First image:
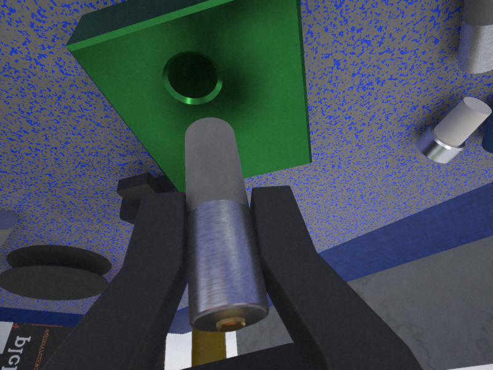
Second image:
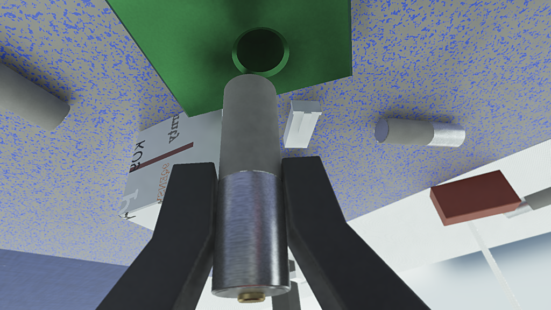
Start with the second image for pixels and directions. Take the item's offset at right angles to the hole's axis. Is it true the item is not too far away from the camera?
Yes
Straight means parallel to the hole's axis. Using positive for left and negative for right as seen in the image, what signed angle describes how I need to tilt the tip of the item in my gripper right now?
3.0°
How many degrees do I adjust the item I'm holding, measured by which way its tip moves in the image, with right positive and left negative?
-3.0°
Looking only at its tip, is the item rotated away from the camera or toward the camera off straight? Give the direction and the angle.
Toward the camera, 3.9°
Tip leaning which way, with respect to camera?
Toward the camera.
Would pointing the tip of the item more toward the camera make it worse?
Yes
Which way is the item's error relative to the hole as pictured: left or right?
Left
